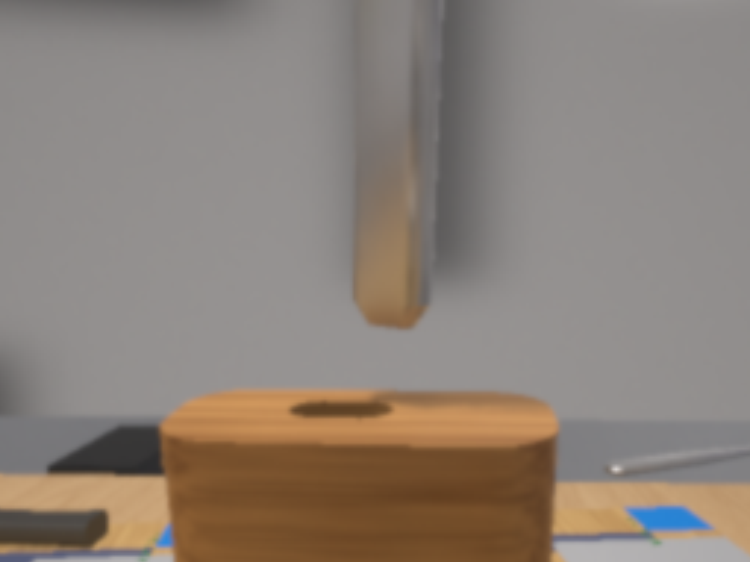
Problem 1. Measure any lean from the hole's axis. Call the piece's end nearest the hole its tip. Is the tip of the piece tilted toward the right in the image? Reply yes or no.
no
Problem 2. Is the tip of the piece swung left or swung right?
It's swung left.
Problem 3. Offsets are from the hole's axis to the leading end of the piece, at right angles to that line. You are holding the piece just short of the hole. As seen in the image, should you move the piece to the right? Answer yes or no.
No
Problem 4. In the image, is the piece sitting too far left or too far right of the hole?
Right
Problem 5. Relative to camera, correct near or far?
Near
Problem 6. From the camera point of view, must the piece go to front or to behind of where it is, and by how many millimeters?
To front, 4 mm
